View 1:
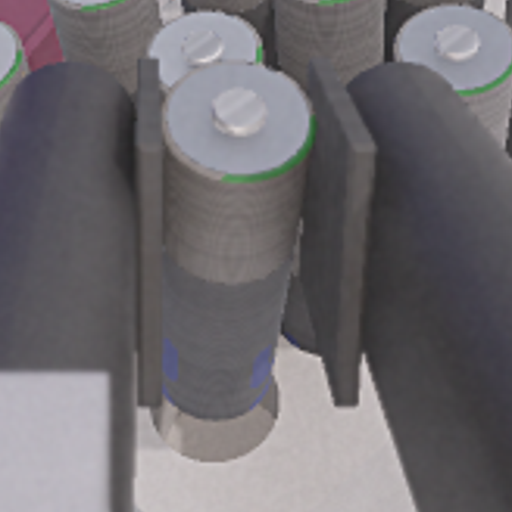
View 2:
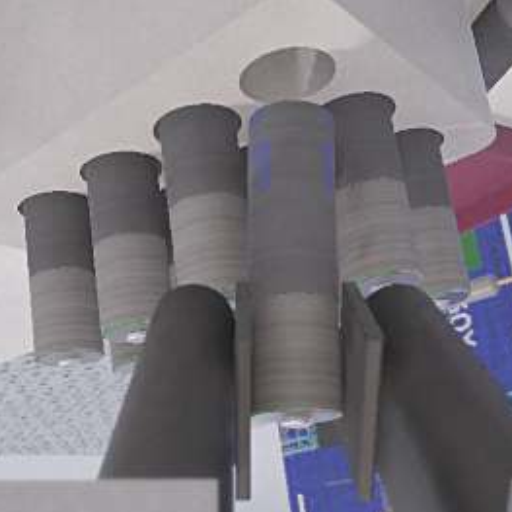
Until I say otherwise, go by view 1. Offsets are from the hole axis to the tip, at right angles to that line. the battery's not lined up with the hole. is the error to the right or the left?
to the right

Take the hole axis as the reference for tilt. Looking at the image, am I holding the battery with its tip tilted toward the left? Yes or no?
Yes

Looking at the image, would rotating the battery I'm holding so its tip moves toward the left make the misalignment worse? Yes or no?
Yes

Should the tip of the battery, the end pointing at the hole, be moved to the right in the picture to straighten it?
Yes
